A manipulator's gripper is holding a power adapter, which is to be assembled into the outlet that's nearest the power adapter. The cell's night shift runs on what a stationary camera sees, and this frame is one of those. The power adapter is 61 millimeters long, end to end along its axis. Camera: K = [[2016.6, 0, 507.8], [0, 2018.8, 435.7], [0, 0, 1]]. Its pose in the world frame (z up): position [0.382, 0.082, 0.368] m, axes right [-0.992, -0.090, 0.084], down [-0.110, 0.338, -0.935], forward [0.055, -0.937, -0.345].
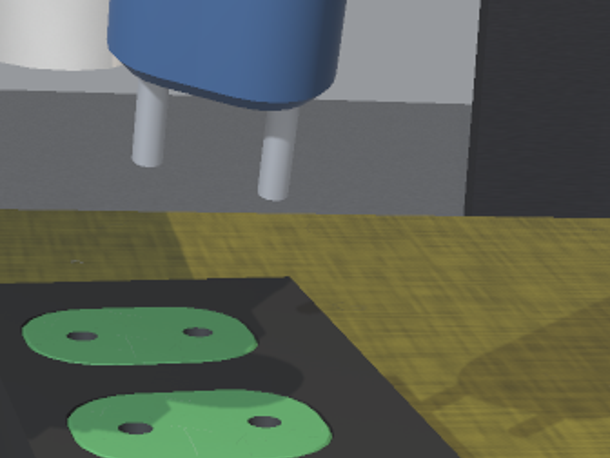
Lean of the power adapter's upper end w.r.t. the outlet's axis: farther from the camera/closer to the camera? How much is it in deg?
14° closer
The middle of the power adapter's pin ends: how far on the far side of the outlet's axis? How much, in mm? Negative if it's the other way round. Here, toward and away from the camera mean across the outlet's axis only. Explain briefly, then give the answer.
Tip at x=209, y=179, outlet at x=200, y=424
Gap along the axis ≈ 33.8 mm
Pushed straight in, it lands at x=202, y=401
Its miss has a component of 23.9 px farther from the camera
Scale that way ≈ 2.33 px/mm
Offset = 23.9 / 2.33 = 10.3 mm
Final answer: 10.3
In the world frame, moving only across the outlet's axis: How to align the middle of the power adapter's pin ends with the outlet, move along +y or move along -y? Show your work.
Move right ≈ -0.1 mm, along [-0.98, -0.22, 0.00]
Move farther from the camera ≈ -10.3 mm, along [0.22, -0.98, 0.00]
y: -0.1 × -0.22 + -10.3 × -0.98 = 10.1 mm
Final answer: +y
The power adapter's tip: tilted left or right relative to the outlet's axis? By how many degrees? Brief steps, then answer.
Tip at x=209, y=179
20 mm back along its center line: x=223, y=51
If it were straight, that would be at x=214, y=40
The difference has a component of 9.2 px right
At about 7.25 px/mm, that's 9.2 / 7.25 = 1.3 mm
Its upper end leans asin(1.3 / 20) = 4° that way, so its tip points left
Final answer: 4° left
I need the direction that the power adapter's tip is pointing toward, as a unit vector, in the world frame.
[0.11, -0.22, -0.97]
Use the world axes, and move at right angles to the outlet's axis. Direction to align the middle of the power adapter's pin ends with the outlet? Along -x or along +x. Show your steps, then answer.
Move right ≈ -0.1 mm, along [-0.98, -0.22, 0.00]
Move farther from the camera ≈ -10.3 mm, along [0.22, -0.98, 0.00]
x: -0.1 × -0.98 + -10.3 × 0.22 = -2.2 mm
Final answer: -x
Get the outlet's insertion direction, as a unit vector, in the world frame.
[0.00, 0.00, -1.00]
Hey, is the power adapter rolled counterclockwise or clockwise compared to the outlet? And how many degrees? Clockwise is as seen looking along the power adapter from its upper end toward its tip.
32° clockwise
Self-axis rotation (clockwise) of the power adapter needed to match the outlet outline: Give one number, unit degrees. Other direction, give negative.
-32
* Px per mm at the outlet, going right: 7.0
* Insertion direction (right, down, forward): [-0.08, 0.93, 0.35]
